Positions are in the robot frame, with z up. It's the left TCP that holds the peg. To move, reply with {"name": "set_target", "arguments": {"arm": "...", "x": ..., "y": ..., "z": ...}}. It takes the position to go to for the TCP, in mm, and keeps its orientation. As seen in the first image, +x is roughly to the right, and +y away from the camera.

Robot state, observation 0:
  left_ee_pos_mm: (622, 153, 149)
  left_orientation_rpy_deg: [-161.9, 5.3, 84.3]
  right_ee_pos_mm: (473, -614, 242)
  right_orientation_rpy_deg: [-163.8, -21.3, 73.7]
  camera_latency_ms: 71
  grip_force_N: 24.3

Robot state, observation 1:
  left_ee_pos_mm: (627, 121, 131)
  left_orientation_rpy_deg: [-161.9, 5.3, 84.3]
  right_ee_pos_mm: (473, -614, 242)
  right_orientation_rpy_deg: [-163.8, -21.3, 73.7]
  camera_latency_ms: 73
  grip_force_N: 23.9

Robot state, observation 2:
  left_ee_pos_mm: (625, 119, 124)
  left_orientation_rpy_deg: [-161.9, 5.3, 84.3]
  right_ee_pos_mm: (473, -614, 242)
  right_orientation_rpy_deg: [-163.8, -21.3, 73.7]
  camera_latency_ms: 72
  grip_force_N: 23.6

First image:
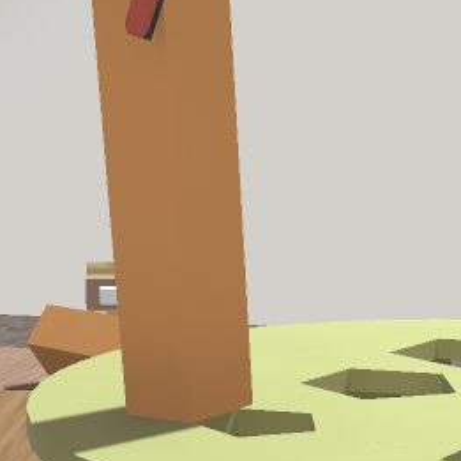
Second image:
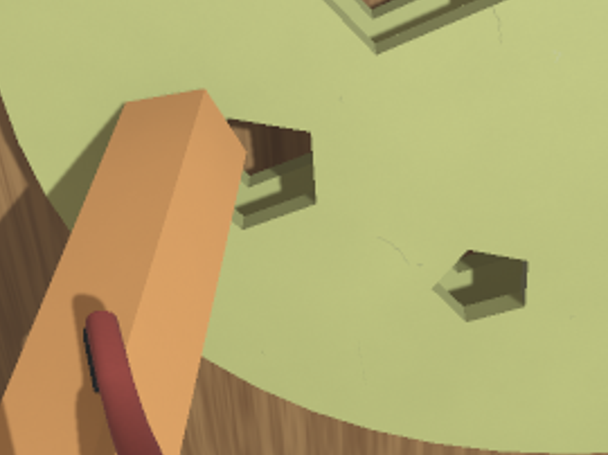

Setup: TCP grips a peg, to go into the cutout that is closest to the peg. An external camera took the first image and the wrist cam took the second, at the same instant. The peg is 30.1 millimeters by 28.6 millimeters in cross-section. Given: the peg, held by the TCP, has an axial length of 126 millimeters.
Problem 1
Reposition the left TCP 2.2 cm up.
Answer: {"name": "set_target", "arguments": {"arm": "left", "x": 625, "y": 119, "z": 146}}
